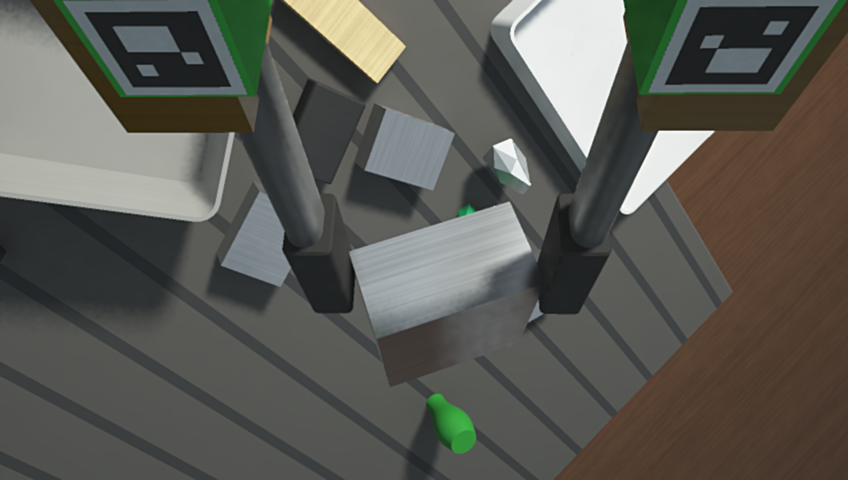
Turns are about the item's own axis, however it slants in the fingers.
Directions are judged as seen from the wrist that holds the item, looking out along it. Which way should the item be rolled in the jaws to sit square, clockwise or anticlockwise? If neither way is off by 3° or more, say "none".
Clockwise
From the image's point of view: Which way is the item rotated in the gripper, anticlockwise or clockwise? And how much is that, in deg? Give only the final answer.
19.7° anticlockwise
